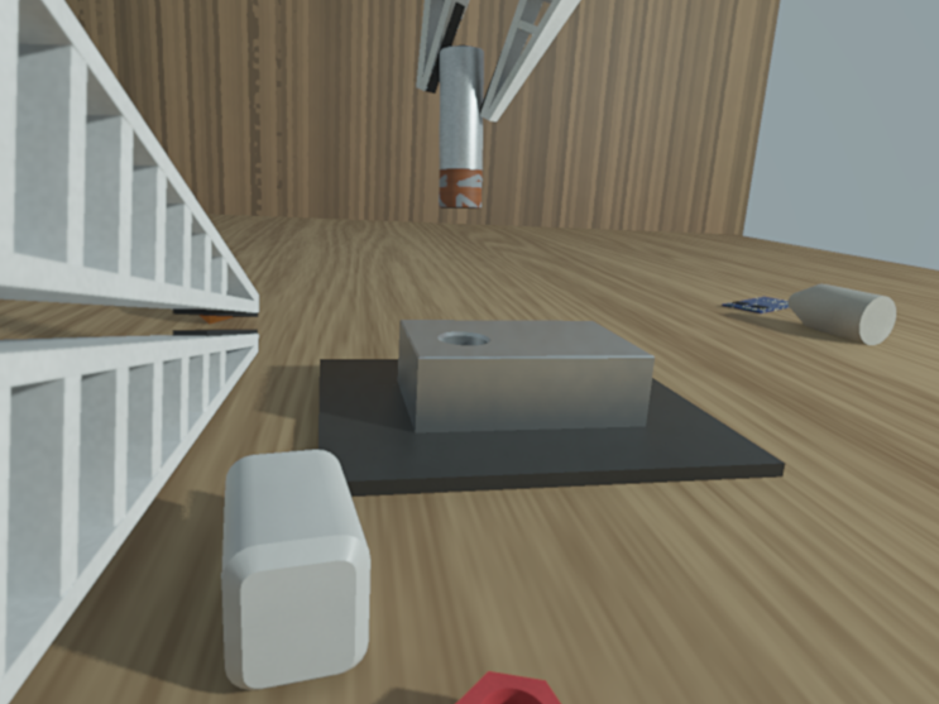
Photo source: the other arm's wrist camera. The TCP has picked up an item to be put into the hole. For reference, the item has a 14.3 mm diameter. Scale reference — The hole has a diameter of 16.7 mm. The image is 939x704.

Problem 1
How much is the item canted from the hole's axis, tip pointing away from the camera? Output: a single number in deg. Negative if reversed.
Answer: -4
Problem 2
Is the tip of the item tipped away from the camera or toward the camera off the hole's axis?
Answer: toward
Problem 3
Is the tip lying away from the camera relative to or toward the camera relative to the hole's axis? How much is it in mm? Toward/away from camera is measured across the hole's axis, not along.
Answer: 1.6 mm toward
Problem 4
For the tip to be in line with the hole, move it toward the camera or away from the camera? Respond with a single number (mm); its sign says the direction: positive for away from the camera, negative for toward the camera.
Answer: 1.6
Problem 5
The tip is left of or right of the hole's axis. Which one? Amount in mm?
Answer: 4.0 mm left
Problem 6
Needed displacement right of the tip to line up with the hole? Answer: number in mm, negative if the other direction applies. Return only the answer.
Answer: 4.0
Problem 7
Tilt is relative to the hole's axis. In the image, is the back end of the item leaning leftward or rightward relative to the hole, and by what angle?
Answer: Leftward, 2°
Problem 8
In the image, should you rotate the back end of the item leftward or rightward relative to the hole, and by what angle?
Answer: Rightward, 2°
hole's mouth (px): (464, 338)
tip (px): (460, 208)
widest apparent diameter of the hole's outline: 47 px
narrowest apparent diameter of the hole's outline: 12 px
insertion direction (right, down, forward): [-0.05, 0.97, 0.23]
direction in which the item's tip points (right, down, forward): [-0.01, 0.99, 0.16]
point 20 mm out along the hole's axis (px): (467, 282)
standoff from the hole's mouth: 45.4 mm
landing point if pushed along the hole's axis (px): (452, 339)
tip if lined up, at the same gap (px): (471, 208)
